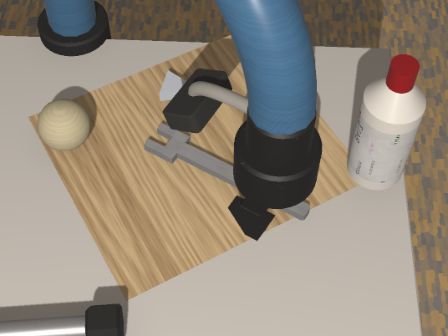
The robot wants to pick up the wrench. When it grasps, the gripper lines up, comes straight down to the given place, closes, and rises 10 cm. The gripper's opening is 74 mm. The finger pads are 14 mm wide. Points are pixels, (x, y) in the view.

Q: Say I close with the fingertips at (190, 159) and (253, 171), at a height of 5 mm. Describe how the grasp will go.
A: A finger hits the wrench on the way in.
